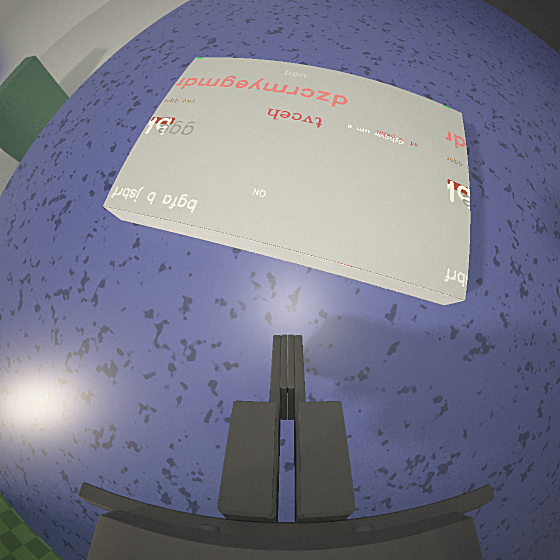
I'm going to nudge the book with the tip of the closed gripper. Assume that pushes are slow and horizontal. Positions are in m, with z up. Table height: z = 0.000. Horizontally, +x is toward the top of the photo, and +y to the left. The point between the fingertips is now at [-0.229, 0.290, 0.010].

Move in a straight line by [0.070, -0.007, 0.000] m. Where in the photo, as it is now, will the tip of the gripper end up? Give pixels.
[300, 202]

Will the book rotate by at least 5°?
No.
